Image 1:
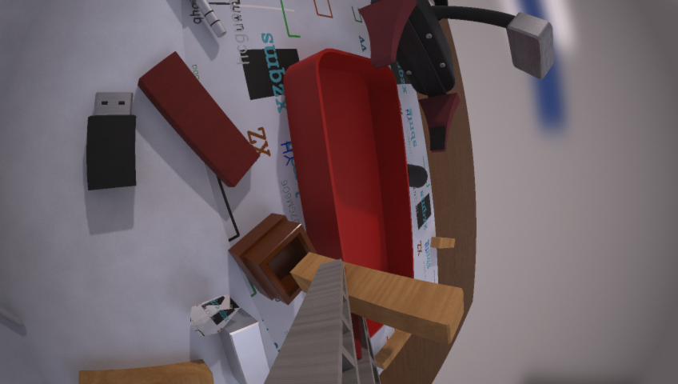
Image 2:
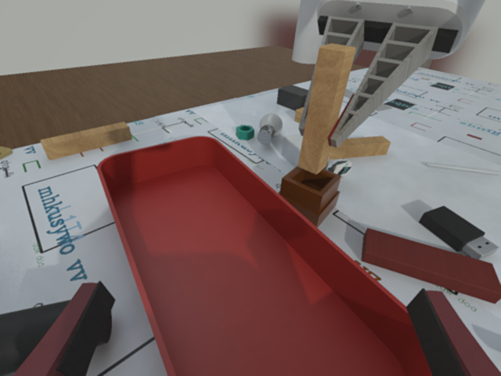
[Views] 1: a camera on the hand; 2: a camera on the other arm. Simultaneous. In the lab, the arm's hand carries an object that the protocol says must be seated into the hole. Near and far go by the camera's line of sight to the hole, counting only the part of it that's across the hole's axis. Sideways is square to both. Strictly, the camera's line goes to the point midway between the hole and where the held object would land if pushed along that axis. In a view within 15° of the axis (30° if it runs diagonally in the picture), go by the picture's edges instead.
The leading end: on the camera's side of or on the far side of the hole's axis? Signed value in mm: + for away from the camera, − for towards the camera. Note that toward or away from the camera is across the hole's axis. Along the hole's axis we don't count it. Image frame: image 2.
+0.8
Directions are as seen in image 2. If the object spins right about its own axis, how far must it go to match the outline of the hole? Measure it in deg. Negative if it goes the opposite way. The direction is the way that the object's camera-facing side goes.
0
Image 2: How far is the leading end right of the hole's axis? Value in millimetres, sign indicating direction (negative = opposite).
-1.8
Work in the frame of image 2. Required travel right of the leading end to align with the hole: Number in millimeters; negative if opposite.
+1.8
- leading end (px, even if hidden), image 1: (305,271)
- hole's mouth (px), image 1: (294,265)
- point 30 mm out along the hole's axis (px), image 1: (334,280)
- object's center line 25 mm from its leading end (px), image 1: (340,284)
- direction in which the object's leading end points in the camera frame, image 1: [-0.75, -0.03, 0.66]
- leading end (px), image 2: (311,167)
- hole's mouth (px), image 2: (312,176)
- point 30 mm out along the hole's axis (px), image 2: (320,140)
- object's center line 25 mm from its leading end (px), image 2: (318,136)
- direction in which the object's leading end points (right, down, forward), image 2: [-0.05, 0.80, 0.60]
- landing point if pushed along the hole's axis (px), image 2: (309,175)
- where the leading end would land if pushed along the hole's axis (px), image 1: (296,268)
